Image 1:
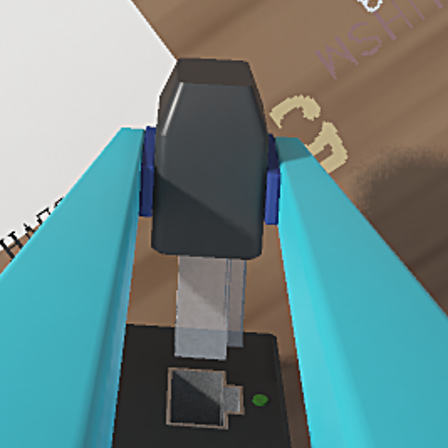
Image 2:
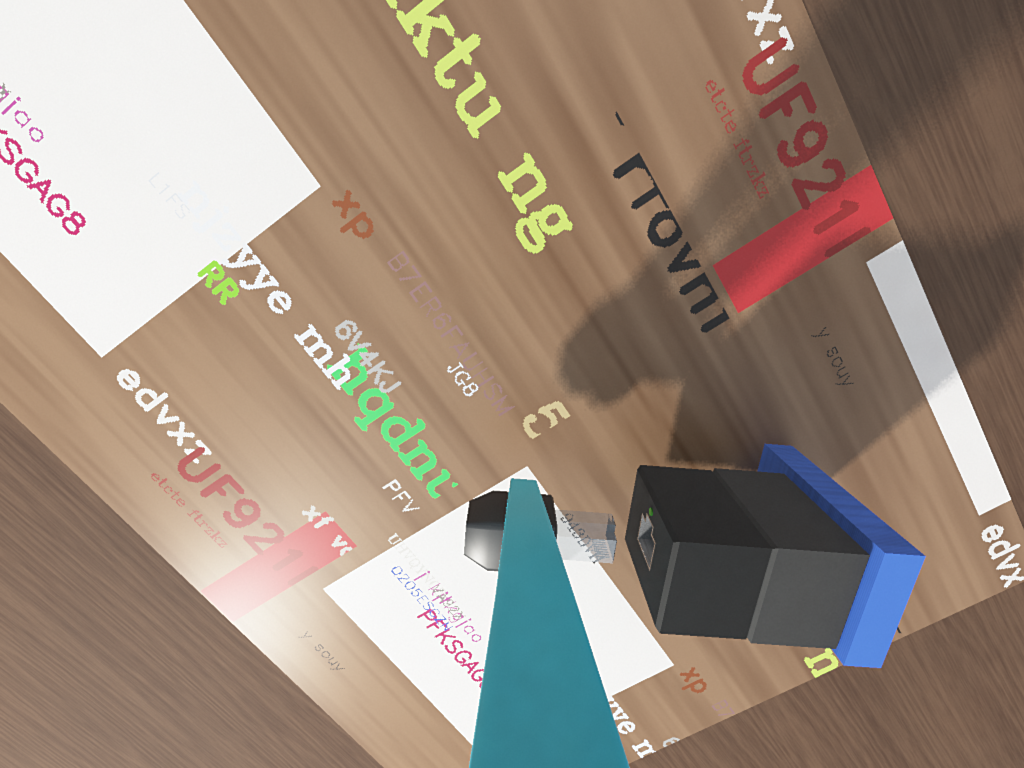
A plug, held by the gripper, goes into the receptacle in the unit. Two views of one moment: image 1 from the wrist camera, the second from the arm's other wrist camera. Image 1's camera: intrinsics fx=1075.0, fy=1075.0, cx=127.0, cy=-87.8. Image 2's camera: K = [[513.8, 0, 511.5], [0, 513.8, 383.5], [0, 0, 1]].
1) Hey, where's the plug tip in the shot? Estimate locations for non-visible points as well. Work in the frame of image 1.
(200, 335)
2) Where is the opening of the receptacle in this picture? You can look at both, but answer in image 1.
(197, 397)
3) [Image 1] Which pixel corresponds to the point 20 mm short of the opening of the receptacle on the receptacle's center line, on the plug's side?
(204, 258)
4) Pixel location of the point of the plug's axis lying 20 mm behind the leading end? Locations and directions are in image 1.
(207, 194)
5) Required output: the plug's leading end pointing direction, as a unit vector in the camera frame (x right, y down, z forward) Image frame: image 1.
[-0.04, 0.99, 0.15]
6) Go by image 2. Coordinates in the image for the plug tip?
(611, 537)
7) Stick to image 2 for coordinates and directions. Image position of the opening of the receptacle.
(646, 540)
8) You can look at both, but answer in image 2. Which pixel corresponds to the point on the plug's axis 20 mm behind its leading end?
(532, 532)
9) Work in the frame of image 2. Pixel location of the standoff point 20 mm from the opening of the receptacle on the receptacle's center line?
(568, 535)
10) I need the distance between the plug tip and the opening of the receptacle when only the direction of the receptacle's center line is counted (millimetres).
9 mm
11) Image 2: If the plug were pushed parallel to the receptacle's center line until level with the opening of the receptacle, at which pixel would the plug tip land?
(645, 540)
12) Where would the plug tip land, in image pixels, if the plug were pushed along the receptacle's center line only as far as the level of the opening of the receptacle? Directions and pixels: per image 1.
(197, 396)
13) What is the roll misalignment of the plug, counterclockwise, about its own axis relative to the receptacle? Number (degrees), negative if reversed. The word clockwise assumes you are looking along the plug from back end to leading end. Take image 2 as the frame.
0
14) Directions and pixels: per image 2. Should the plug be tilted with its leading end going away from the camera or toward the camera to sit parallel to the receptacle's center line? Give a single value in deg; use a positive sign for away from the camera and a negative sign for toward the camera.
0
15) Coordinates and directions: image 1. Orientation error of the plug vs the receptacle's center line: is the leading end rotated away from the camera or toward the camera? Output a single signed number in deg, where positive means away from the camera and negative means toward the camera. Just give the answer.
0
